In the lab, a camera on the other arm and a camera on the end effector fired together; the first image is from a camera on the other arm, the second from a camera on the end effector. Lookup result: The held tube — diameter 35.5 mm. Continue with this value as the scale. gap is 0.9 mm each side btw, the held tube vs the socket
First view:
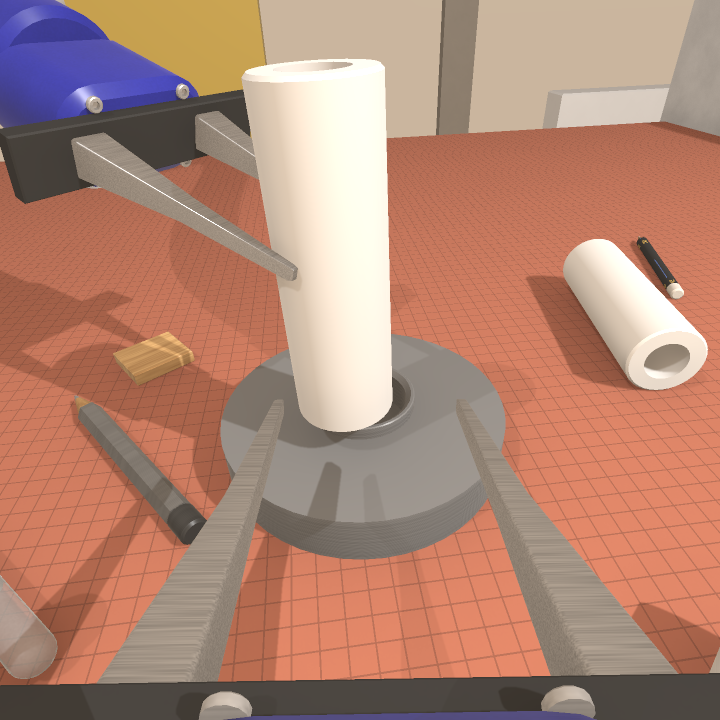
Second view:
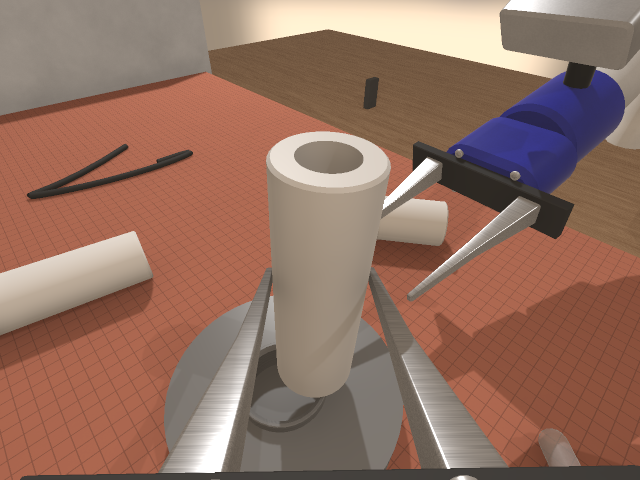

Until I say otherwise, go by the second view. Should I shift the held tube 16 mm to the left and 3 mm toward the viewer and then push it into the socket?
Yes. It's already straight, so go ahead.
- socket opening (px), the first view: [361, 392]
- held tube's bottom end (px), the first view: [345, 398]
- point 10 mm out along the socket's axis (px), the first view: [360, 373]
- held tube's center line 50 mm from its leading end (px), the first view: [334, 279]
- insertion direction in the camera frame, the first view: [0.03, 0.82, 0.58]
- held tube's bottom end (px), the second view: [314, 361]
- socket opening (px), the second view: [282, 379]
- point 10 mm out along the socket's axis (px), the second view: [281, 369]
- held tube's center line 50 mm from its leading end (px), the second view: [319, 292]
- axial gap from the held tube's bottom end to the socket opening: 9 mm
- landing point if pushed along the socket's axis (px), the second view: [313, 371]
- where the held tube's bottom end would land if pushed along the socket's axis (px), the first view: [347, 417]
